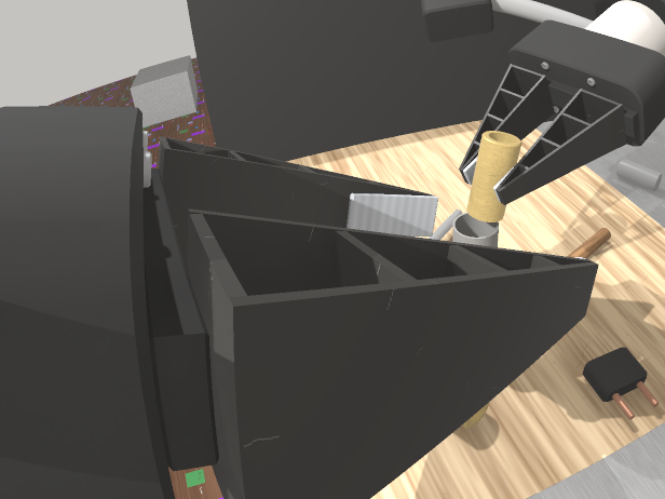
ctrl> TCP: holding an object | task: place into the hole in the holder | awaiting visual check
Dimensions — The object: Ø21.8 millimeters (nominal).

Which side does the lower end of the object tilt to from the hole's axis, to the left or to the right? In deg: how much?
Left, 9°

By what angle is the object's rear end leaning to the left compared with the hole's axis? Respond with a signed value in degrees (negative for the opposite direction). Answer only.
-9

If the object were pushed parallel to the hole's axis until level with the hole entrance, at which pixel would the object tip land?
(484, 220)

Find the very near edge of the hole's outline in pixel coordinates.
(475, 237)

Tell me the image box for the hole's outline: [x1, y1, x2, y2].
[454, 212, 496, 237]

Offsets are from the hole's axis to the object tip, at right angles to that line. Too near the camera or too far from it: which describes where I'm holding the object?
Too far from it.

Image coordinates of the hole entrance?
(475, 224)

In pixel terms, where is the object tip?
(485, 212)

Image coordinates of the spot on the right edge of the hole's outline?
(496, 225)

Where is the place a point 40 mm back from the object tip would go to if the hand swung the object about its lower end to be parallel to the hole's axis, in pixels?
(488, 151)

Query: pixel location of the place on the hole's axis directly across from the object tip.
(476, 217)

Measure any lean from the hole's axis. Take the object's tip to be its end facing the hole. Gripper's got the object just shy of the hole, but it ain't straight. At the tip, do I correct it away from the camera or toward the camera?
Away

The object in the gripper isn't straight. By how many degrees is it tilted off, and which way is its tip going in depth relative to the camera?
7°, tip toward the camera
